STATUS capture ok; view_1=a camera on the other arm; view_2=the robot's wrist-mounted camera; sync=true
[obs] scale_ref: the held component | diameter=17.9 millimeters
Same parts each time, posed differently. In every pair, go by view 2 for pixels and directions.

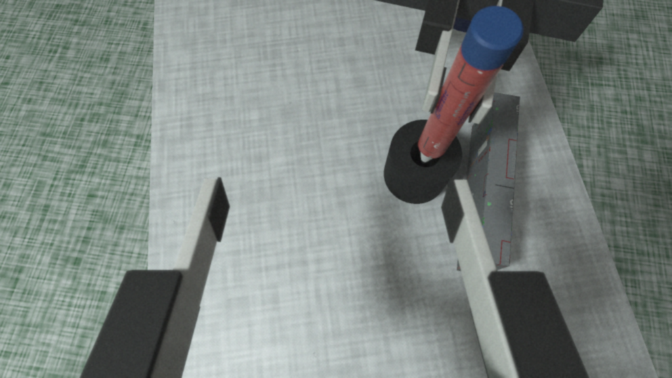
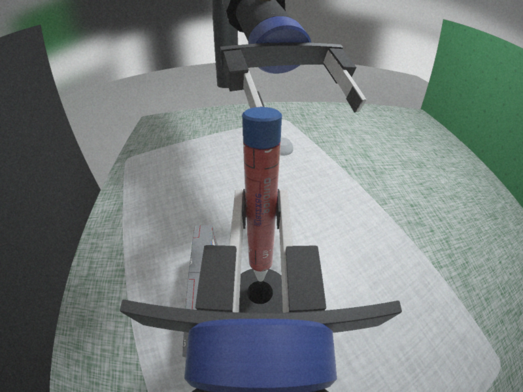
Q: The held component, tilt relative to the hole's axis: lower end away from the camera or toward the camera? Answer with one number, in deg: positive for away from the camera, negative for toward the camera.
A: -5

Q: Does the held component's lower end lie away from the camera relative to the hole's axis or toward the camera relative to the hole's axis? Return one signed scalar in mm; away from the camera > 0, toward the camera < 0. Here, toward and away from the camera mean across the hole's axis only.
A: +8

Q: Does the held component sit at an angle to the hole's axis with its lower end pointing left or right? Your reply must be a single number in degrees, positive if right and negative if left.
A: 0

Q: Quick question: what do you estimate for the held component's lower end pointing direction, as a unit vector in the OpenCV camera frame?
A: [-0.01, 0.77, 0.64]

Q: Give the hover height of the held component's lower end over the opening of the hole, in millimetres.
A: 1

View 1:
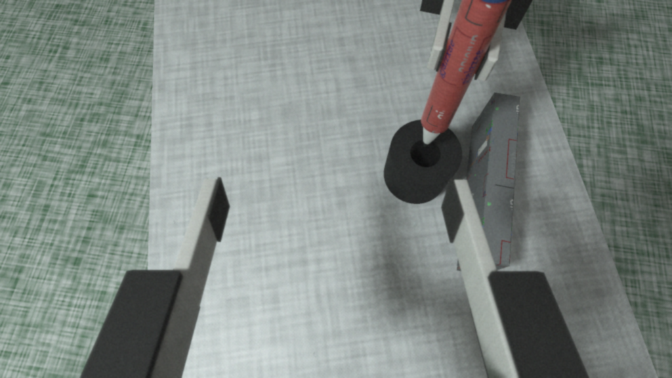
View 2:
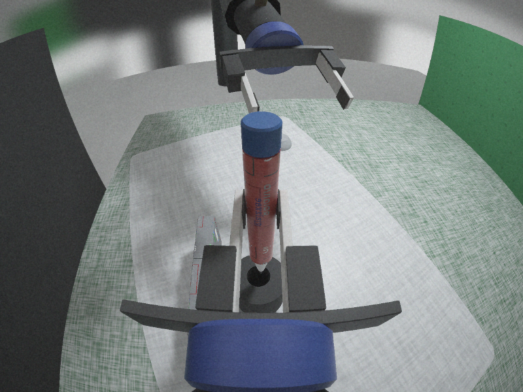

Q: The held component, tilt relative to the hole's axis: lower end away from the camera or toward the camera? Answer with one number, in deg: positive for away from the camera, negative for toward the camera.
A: +1

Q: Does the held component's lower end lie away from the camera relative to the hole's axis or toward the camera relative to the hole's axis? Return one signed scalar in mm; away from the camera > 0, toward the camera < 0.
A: -1

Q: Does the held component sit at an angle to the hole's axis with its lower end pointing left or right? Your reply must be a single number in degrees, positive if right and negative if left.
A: -1

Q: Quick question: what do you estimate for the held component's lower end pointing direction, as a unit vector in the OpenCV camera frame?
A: [0.00, 0.69, 0.73]

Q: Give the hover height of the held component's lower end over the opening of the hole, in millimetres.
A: 9

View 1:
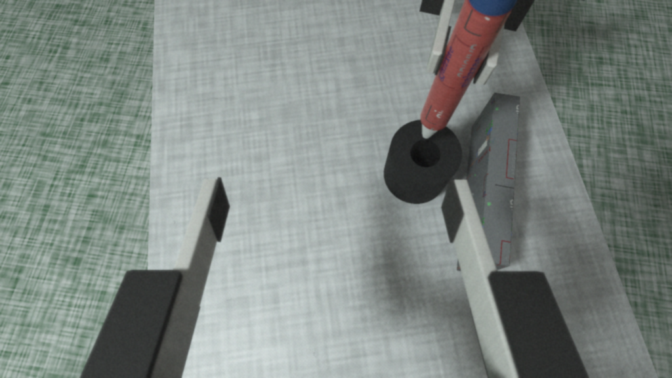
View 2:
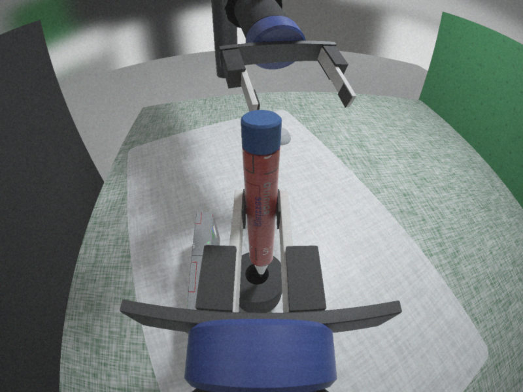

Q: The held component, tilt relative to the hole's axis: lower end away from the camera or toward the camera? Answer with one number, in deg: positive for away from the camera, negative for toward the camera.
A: -3

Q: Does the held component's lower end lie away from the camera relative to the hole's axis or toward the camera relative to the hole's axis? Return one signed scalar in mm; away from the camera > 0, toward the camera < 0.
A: -6

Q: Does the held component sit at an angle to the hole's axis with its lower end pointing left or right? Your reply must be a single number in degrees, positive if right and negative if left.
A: 0

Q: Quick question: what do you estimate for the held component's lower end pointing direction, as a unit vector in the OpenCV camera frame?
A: [0.00, 0.71, 0.70]

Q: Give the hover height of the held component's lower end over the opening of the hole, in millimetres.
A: 9

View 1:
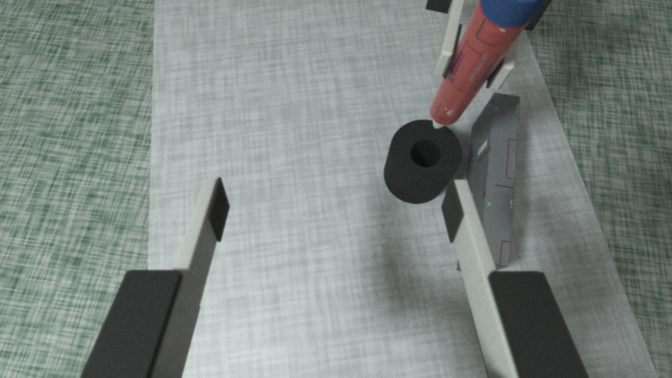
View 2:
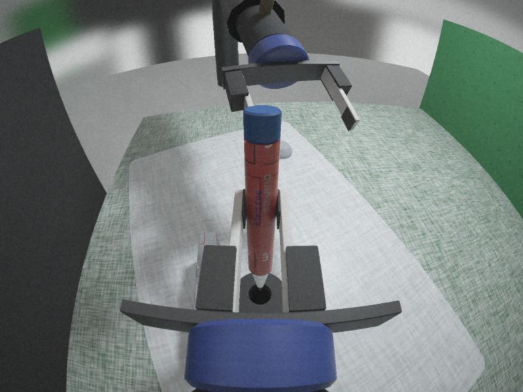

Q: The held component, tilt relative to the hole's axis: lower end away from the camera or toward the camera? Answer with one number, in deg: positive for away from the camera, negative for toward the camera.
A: -11

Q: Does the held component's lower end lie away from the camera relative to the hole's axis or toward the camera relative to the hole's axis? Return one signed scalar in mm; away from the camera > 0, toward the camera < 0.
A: -6

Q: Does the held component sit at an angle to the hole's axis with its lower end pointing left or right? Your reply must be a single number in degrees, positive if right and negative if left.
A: -1

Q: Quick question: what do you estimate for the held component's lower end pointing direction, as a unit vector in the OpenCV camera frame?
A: [-0.01, 0.82, 0.58]

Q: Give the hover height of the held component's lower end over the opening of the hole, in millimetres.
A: 27

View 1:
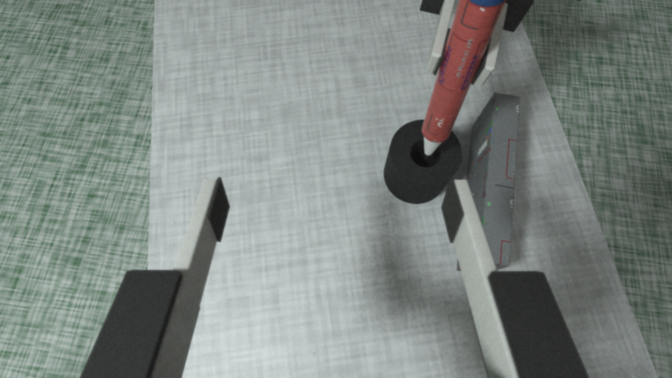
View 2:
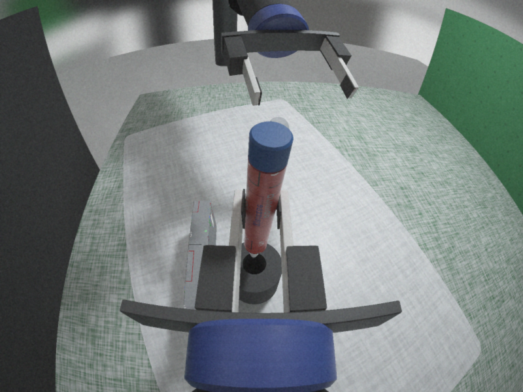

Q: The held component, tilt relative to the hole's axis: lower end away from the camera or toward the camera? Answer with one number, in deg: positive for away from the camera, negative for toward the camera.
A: +6

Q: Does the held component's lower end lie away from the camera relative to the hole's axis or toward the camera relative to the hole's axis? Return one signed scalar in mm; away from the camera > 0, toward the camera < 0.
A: +5

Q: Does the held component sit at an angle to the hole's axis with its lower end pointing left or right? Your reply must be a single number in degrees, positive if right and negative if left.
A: -3

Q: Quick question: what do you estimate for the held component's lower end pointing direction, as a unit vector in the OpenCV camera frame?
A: [-0.08, 0.56, 0.83]

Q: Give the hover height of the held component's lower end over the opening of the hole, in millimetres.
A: 2
